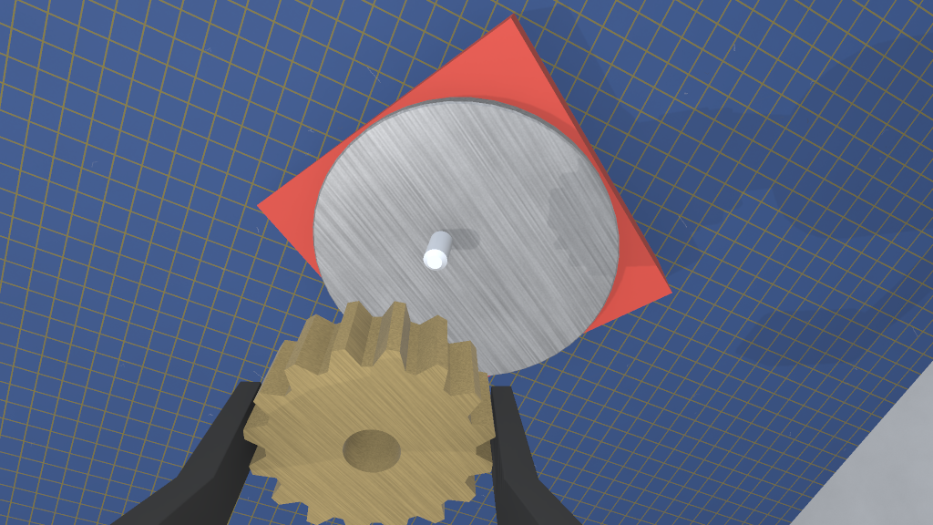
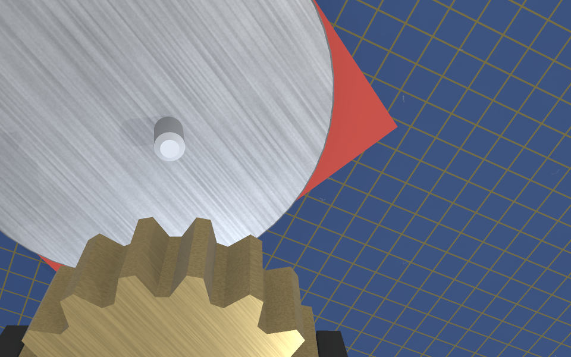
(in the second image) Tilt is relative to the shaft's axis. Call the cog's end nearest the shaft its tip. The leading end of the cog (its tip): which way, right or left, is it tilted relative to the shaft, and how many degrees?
Right, 8°

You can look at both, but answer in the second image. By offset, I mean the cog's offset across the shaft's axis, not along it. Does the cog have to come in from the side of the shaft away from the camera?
Yes

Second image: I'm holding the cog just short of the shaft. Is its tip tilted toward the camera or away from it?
Toward the camera.
